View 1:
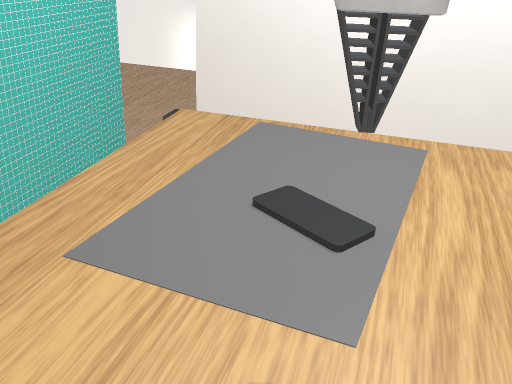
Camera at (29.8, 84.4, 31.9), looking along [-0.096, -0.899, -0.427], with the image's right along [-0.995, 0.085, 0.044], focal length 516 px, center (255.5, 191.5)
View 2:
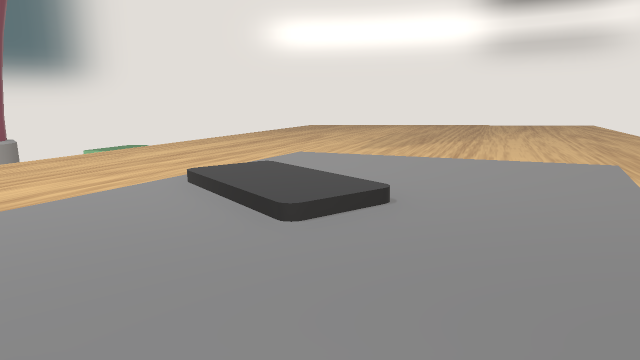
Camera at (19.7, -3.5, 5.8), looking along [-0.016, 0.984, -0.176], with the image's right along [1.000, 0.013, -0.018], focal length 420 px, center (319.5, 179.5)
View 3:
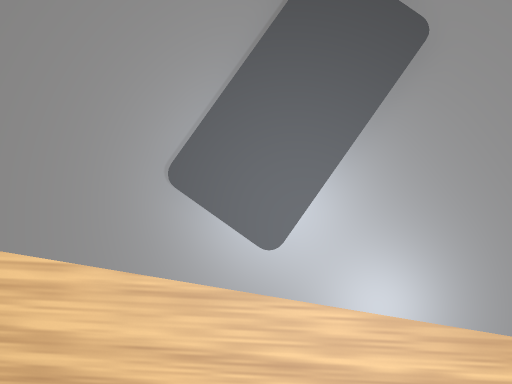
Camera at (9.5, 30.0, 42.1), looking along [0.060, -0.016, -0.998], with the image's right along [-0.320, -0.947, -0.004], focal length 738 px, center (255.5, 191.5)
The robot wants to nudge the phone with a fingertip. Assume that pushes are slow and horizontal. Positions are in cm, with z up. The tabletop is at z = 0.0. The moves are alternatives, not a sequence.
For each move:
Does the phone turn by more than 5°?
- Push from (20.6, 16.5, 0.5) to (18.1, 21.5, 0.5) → No.
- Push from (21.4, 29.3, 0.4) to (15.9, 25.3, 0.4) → No.
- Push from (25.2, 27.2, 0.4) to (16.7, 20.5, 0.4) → Yes.
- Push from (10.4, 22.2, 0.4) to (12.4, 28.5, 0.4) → Yes.
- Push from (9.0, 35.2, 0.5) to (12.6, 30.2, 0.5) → No.
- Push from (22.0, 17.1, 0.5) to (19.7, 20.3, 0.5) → No.
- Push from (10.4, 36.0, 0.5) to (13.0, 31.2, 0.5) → No.
